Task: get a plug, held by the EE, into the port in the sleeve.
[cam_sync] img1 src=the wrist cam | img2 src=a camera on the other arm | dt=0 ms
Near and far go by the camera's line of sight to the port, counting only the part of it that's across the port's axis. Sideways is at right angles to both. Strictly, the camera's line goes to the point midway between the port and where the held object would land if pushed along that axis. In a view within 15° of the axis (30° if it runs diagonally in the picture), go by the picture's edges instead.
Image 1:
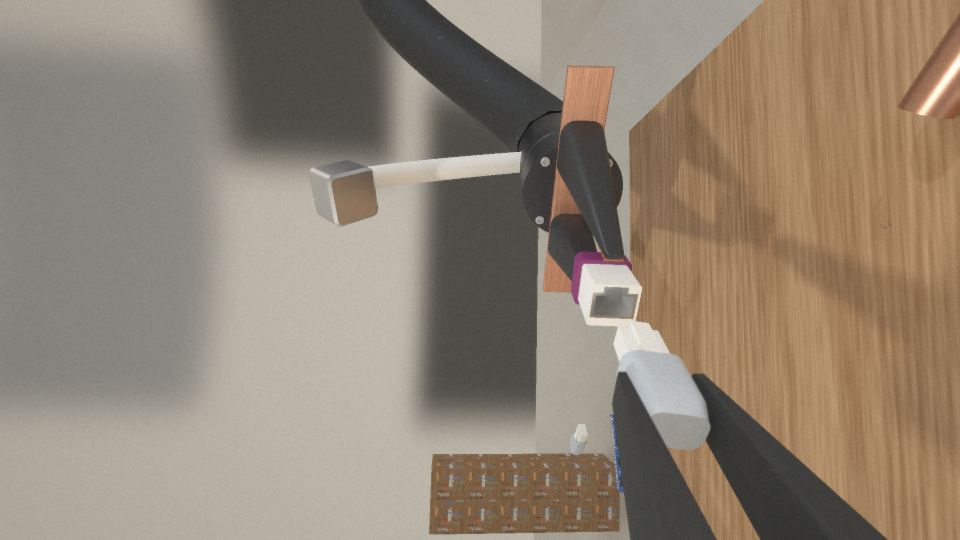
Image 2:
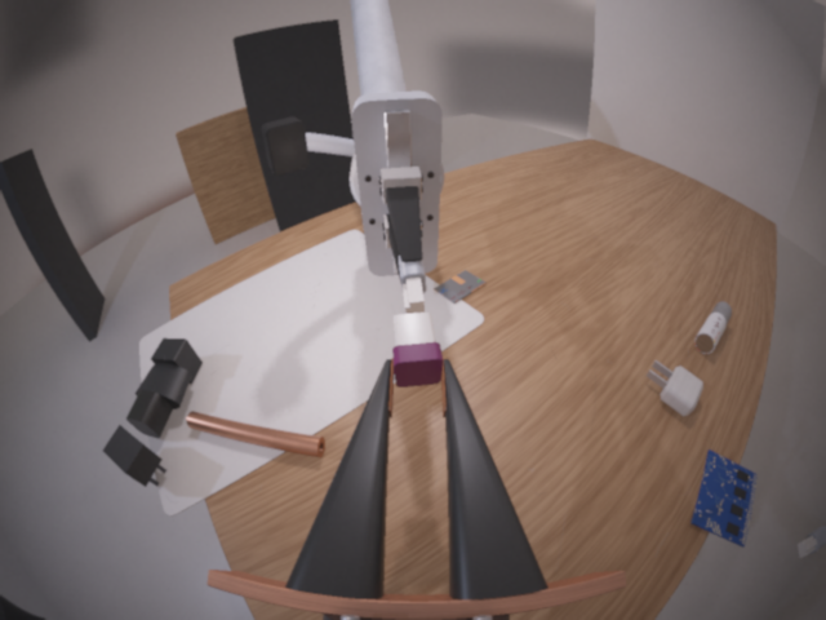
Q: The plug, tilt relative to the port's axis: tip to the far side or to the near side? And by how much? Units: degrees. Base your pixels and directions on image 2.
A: 3° to the far side

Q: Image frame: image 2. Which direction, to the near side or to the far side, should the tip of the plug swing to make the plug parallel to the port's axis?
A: near side

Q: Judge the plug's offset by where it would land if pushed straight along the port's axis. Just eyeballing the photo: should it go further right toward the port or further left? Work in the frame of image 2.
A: It should go further left.

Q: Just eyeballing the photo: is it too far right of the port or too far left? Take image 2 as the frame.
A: It's too far right.

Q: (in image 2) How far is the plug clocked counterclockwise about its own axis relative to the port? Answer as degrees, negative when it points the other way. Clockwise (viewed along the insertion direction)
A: -4

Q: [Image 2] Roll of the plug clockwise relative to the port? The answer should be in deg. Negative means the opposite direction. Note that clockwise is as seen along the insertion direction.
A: 4

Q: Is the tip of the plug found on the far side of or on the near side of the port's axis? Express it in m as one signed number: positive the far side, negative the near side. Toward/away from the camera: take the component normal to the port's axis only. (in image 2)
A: 0.0043

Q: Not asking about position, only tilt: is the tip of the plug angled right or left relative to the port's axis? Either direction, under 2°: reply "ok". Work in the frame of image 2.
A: ok

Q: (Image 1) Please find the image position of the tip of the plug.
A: (635, 337)

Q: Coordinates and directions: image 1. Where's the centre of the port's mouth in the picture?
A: (613, 305)

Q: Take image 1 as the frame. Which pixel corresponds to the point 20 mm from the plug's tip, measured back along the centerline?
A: (654, 381)

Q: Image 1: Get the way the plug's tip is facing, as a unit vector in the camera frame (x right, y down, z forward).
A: [0.10, -0.42, 0.90]

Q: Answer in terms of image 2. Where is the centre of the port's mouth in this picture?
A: (412, 326)

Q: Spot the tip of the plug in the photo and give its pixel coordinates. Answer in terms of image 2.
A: (417, 310)

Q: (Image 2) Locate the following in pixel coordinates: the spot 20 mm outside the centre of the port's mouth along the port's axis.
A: (407, 292)

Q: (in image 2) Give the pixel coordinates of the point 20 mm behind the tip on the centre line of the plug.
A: (413, 278)

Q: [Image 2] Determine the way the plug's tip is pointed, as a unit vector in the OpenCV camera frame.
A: [0.10, 0.77, -0.62]

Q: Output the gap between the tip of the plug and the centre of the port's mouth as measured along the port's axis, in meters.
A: 0.0123

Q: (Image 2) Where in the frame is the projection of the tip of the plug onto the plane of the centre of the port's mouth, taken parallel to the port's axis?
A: (420, 331)

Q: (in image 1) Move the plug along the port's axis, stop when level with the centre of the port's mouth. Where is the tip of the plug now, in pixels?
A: (624, 315)
